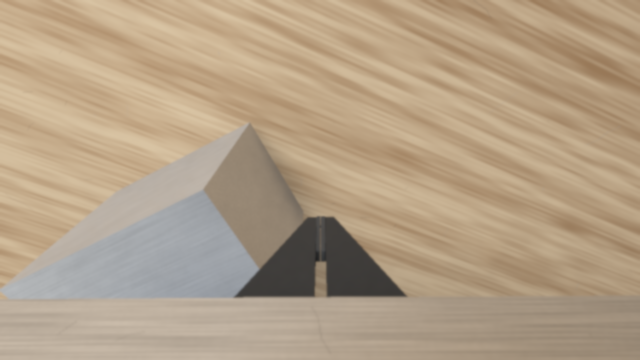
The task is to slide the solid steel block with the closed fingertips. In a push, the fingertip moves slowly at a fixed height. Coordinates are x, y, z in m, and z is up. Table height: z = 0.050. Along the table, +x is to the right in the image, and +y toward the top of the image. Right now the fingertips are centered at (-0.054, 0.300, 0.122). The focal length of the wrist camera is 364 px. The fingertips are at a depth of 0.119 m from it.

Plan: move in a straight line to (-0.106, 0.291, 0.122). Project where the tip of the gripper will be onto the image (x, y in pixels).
(165, 242)

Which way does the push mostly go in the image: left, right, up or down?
left

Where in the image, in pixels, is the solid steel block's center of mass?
(186, 241)

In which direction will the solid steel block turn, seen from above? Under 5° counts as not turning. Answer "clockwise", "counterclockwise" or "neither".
counterclockwise

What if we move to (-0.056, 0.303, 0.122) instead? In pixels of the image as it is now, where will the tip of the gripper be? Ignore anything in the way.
(312, 212)

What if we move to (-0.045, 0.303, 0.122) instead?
(348, 214)

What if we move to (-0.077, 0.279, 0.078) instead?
(269, 211)

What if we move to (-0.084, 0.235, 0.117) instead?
(247, 351)

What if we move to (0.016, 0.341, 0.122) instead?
(570, 95)

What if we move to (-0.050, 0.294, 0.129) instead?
(332, 248)

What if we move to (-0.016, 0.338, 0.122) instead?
(455, 105)
